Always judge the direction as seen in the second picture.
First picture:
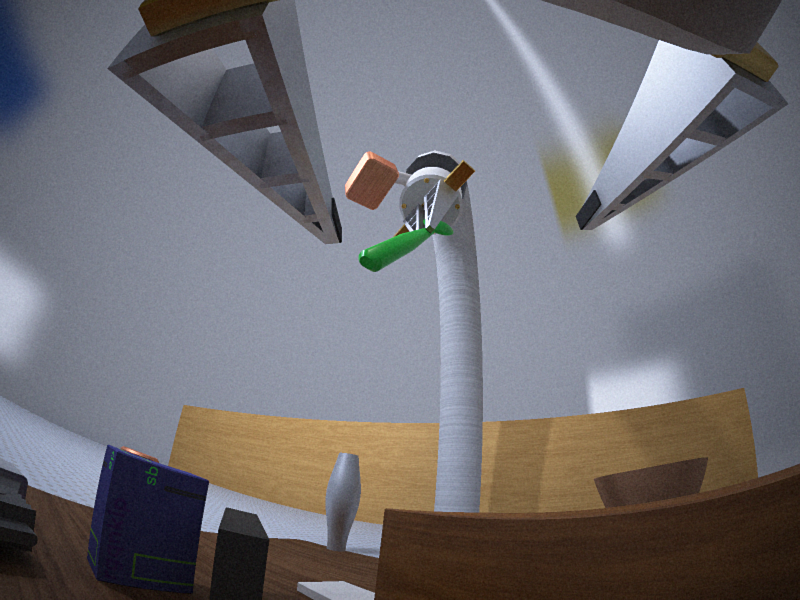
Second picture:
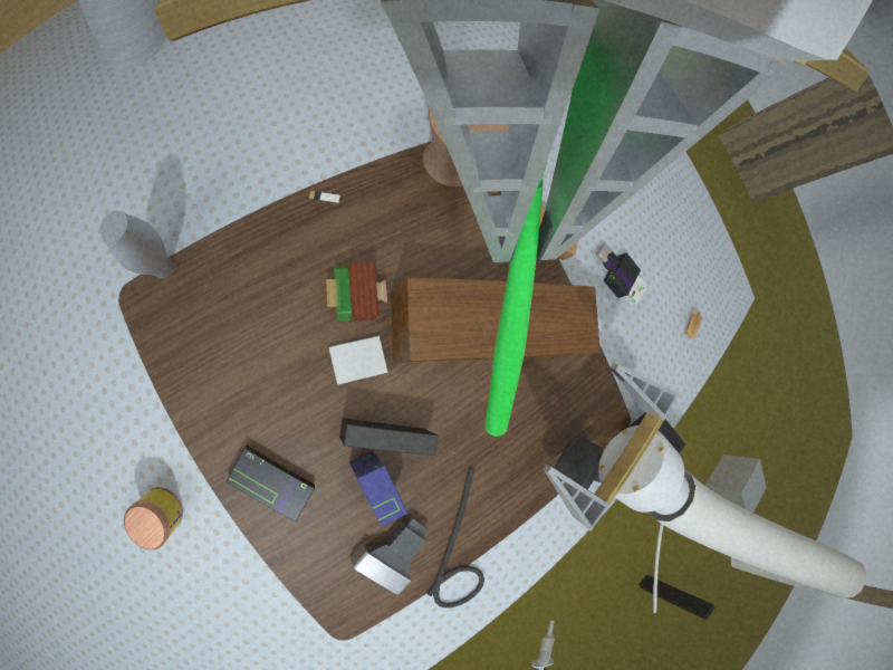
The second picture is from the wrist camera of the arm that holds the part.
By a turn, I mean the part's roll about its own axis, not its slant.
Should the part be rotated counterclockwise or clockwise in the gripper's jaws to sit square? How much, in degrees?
17° counterclockwise
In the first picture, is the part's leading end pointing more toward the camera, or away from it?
Toward
